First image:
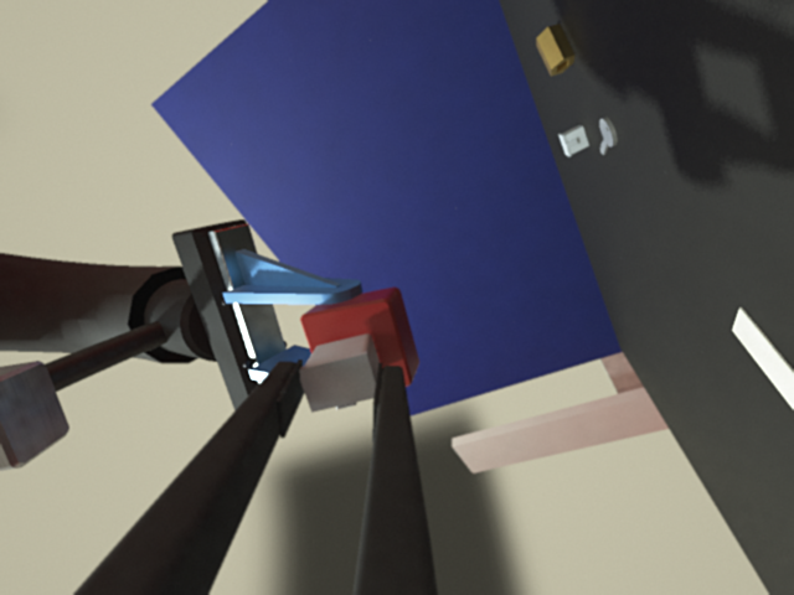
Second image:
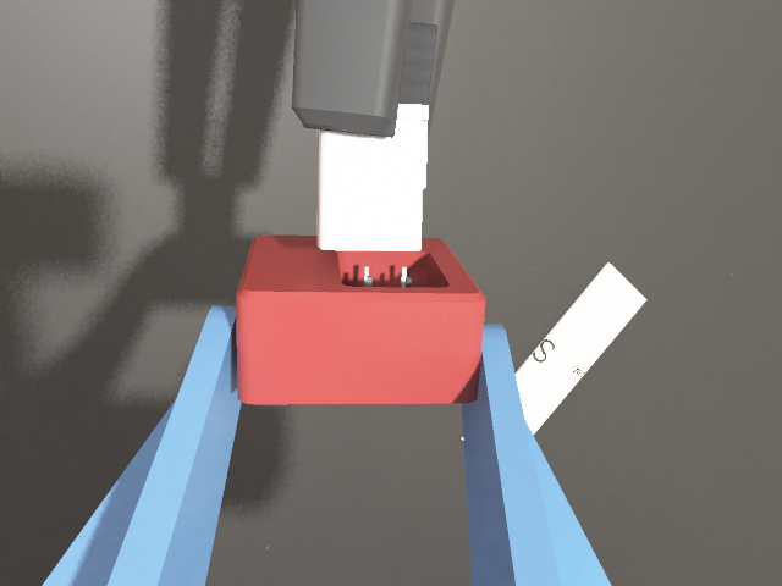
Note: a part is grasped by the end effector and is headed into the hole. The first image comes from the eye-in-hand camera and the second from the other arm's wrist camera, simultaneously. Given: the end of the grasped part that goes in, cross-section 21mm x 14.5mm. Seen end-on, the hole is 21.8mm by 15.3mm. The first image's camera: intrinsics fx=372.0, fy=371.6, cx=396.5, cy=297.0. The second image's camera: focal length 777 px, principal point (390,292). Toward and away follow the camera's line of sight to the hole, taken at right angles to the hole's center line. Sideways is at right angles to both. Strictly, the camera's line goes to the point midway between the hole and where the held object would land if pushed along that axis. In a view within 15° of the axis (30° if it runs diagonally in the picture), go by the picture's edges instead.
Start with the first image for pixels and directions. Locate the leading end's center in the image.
(348,357)
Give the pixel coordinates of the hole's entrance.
(349,364)
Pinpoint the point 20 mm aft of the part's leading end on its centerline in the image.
(338,383)
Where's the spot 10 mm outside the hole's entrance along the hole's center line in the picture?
(339,377)
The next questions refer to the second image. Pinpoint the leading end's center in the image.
(365,249)
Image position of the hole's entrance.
(389,267)
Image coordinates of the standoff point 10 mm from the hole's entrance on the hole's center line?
(392,202)
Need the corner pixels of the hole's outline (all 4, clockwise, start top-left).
(336,249), (428,250), (451,287), (342,286)
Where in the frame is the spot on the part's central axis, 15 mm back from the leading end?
(366,150)
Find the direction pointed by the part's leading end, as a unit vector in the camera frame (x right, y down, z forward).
[-0.02, 1.00, 0.08]
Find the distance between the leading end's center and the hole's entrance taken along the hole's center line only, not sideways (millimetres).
2.3 mm
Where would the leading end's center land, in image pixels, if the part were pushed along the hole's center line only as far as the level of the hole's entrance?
(365,264)
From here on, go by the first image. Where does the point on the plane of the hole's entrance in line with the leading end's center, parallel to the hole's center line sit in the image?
(350,354)
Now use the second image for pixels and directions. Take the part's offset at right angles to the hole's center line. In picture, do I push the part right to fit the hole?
Yes
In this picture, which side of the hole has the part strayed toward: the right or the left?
It has strayed toward the left.
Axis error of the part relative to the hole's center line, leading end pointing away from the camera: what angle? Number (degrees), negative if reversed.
-12.2
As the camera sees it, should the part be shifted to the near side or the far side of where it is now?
the near side
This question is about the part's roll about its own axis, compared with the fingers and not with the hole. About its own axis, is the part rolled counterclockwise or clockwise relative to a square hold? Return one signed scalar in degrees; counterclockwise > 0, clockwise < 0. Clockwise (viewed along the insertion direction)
+16.6
